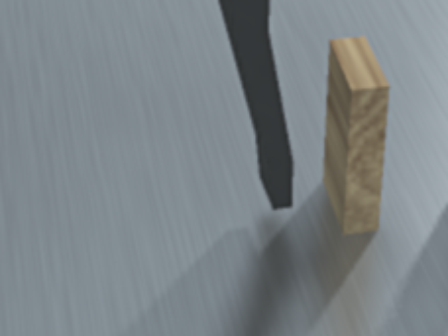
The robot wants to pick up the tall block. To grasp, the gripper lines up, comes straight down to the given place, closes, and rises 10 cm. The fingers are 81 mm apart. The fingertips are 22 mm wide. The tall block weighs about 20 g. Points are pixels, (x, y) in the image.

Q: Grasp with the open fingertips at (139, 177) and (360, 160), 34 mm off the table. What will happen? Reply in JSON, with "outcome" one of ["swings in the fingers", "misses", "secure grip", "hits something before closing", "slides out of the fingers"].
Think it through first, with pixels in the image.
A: Way in: a finger hits the tall block at (378, 71).
Answer: {"outcome": "hits something before closing"}
